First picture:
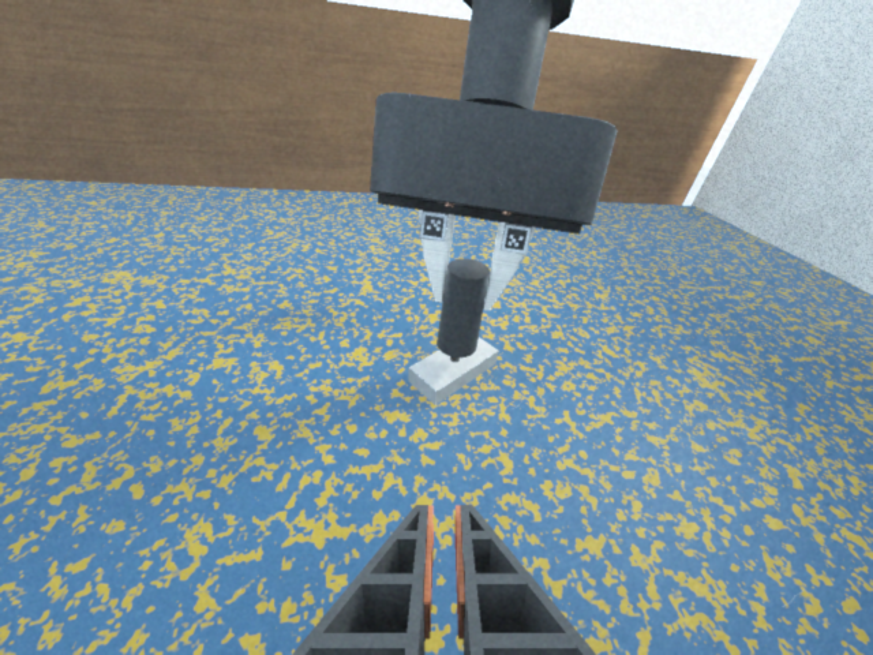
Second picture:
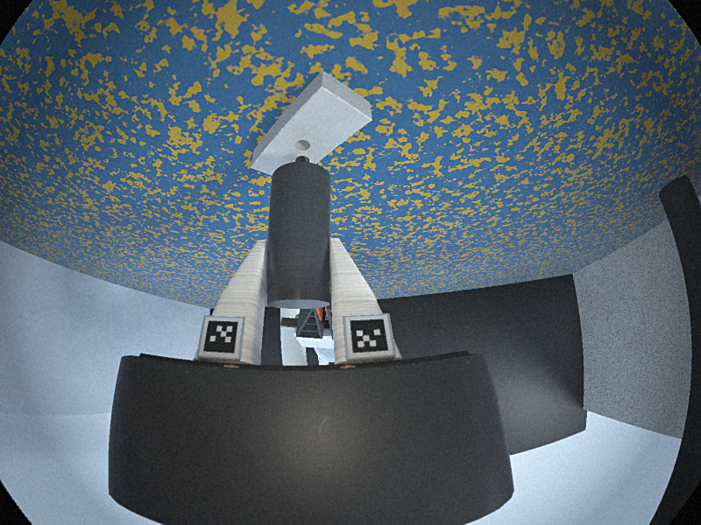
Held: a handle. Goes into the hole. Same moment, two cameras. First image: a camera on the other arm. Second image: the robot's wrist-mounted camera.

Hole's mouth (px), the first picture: (454, 358)
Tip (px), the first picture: (454, 357)
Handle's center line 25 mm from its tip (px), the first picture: (458, 333)
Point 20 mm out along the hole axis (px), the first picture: (457, 340)
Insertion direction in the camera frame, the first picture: [-0.09, 0.77, 0.64]
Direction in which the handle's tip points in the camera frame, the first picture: [-0.10, 0.77, 0.63]
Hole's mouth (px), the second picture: (302, 145)
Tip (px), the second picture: (302, 159)
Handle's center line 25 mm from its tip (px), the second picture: (300, 197)
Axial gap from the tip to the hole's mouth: 6.1 mm
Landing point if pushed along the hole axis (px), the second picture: (303, 152)
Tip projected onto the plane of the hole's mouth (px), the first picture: (453, 363)
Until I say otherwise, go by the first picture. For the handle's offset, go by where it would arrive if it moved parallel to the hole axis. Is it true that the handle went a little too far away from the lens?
No
